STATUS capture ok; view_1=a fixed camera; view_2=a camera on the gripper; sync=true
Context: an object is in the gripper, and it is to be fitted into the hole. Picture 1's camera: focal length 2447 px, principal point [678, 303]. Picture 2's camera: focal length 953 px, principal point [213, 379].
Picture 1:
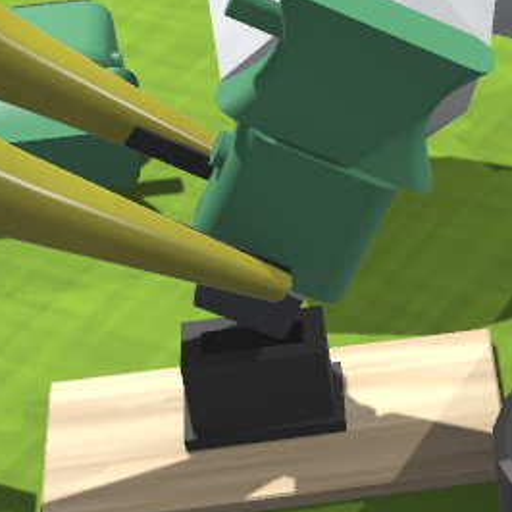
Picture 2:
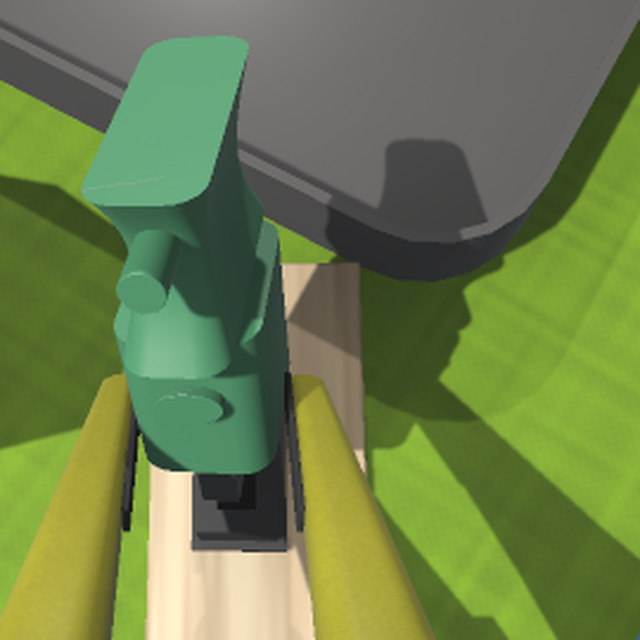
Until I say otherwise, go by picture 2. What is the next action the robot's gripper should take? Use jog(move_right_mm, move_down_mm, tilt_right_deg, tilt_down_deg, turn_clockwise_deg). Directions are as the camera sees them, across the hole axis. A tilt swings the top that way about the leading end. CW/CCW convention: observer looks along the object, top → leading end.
jog(1.1, -2.0, 4, 31, -6)

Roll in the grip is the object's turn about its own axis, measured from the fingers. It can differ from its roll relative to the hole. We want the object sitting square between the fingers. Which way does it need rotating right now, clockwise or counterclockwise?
It needs rotating counterclockwise, by 9°.

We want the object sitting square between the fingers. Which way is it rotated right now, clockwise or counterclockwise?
Right now it's rotated clockwise, by 9°.
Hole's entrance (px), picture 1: [252, 337]
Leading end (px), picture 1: [238, 314]
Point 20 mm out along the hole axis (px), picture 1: [238, 260]
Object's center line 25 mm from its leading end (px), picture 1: [285, 218]
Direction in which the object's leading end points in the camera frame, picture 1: [-0.46, 0.79, 0.41]
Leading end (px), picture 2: [229, 461]
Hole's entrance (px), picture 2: [236, 456]
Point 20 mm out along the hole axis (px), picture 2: [232, 436]
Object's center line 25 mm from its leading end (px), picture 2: [214, 368]
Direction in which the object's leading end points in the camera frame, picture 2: [0.12, 0.72, 0.69]
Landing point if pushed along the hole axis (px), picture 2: [230, 466]
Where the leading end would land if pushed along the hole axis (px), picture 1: [242, 335]

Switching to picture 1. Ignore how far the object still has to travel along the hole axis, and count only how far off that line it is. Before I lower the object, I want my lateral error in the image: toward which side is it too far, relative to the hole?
The left.

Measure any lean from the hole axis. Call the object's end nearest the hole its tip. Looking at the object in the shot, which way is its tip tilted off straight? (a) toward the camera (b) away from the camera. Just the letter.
a
